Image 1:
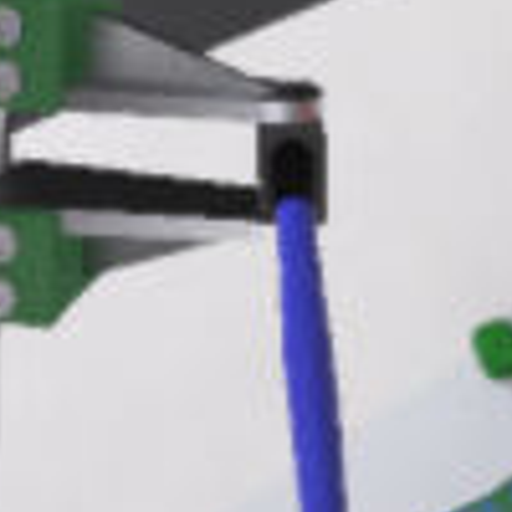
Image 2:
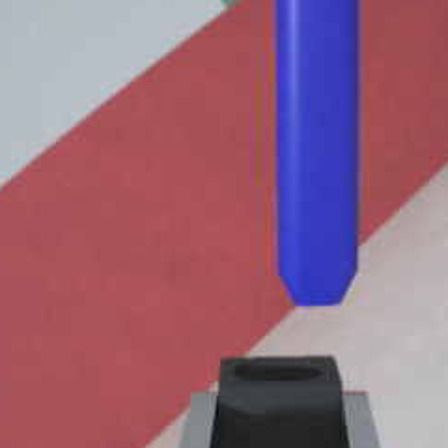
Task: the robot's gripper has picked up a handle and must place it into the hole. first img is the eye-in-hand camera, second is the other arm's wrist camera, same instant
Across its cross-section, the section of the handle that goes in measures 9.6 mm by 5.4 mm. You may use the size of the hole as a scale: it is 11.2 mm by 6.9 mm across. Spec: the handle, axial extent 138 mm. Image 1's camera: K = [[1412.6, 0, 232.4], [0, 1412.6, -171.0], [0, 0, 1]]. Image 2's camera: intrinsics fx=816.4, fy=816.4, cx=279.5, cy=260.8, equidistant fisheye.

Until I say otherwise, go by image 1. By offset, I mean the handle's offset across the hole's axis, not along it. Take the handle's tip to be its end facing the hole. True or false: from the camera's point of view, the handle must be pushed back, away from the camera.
False

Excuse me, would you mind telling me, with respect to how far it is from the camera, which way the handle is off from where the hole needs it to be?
Too far from the camera

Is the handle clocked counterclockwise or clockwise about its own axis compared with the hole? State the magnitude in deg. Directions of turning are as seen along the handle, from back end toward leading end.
counterclockwise, 5 degrees
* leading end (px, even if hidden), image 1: (295, 224)
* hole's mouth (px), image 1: (292, 176)
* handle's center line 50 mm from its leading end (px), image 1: (309, 361)
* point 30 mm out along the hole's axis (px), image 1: (298, 237)
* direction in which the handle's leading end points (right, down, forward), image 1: [0.02, -0.01, 1.00]
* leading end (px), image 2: (317, 302)
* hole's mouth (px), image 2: (279, 370)
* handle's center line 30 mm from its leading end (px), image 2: (317, 47)
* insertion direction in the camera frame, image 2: [0.01, 0.97, 0.22]
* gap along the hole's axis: 8.5 mm
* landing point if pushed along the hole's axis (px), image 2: (316, 369)
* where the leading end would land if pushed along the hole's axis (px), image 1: (294, 207)

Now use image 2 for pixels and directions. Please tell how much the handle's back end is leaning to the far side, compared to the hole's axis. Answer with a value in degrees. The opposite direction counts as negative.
0
